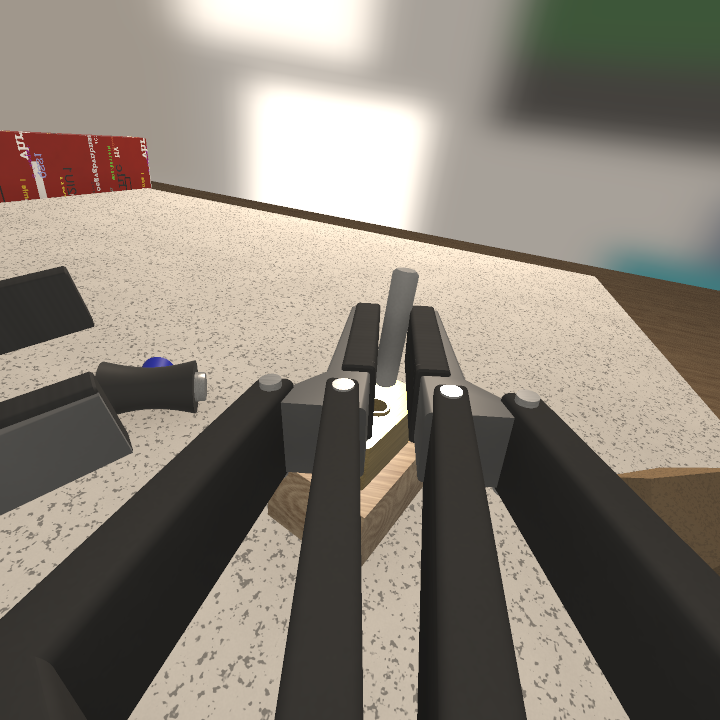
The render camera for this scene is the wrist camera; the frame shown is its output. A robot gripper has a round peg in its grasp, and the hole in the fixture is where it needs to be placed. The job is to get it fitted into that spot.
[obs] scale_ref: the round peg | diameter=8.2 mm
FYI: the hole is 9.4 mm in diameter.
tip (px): x=383, y=383
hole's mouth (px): x=376, y=405
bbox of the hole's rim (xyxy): [366, 398, 387, 411]
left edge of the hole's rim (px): x=366, y=403
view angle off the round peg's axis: 61°
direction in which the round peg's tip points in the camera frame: [-0.15, 0.89, 0.44]
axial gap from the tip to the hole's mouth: 29.1 mm
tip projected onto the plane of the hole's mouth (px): x=371, y=445
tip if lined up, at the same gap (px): x=387, y=347

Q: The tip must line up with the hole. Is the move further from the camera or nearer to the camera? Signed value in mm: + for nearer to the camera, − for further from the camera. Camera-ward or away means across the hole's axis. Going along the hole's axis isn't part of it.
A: -27.3

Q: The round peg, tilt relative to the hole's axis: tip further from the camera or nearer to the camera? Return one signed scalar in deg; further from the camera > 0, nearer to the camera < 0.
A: -3

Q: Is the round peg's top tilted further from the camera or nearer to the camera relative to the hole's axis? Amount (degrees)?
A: 3° further

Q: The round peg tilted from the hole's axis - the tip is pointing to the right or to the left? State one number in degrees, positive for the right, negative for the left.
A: 0
